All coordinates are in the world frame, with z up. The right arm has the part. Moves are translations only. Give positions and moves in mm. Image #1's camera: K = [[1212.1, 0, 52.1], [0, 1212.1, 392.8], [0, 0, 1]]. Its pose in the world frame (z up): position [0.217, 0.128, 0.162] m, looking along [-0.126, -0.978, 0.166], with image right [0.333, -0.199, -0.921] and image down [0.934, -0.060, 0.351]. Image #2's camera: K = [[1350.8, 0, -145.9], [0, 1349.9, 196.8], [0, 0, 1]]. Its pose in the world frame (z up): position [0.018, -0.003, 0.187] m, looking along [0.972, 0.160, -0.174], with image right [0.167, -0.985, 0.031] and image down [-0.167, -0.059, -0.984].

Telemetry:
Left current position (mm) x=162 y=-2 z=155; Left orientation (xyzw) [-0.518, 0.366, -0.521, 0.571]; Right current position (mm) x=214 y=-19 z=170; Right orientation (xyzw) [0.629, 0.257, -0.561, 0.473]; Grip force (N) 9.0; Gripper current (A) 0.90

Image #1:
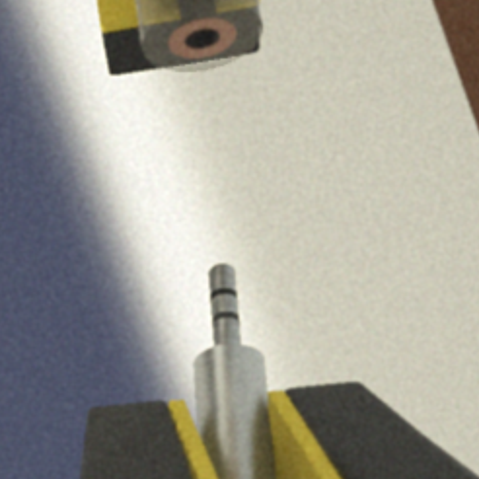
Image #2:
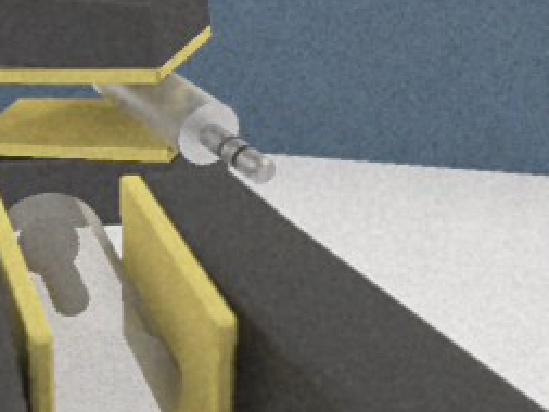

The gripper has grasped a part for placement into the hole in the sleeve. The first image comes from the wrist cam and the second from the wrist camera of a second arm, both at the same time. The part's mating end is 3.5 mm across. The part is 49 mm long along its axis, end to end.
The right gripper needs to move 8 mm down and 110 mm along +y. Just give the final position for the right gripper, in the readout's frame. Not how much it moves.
x=214 y=91 z=162

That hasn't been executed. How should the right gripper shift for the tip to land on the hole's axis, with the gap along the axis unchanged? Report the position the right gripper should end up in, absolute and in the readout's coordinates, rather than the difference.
x=208 y=10 z=166

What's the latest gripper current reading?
0.90 A
